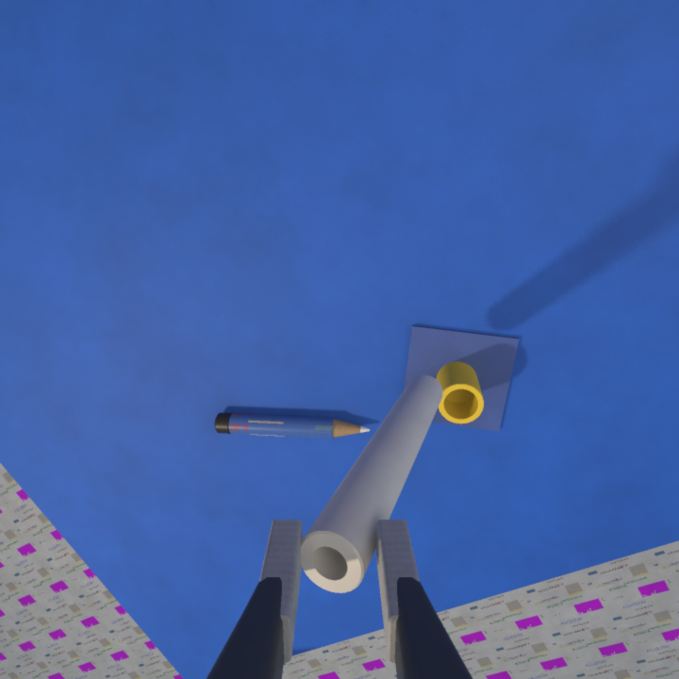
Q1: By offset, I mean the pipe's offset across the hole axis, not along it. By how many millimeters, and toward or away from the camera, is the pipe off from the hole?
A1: 20.9 mm toward the camera.

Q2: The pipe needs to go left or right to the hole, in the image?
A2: Right

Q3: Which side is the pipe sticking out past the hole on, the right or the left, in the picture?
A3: left

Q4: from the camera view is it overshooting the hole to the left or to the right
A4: to the left

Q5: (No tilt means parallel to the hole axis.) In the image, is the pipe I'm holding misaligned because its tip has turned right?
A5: Yes

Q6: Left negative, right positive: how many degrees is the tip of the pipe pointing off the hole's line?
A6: 10°

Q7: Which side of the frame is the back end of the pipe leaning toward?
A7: Left

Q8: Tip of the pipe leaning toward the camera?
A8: No

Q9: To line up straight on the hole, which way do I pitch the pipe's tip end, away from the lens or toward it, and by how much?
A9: Toward the lens, 7°

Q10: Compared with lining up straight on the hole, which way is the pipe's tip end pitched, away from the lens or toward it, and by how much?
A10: Away from the lens, 7°
